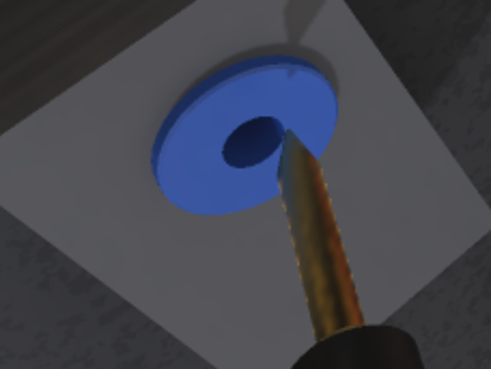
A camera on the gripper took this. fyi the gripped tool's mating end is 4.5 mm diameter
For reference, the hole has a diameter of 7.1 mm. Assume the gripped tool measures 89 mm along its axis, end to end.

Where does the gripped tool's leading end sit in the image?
[288, 131]
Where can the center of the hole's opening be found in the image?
[253, 142]
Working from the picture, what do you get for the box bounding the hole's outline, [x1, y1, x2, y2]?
[222, 116, 284, 168]
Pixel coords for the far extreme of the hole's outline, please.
[266, 159]
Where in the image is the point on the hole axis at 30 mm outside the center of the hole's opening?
[379, 320]
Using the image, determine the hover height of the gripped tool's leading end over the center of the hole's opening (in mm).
4.4 mm
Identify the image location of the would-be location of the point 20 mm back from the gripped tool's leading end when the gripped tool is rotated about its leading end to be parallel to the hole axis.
[373, 246]
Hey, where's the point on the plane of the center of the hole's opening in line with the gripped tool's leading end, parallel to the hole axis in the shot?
[271, 108]
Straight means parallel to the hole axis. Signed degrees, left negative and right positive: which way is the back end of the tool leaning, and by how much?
-13°
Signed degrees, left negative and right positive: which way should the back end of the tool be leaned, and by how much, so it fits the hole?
+13°
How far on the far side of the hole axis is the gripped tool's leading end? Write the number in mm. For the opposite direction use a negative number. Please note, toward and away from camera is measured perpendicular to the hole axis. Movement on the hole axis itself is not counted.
-3.0
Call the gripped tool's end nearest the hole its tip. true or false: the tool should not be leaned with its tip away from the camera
true
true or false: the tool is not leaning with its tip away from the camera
false
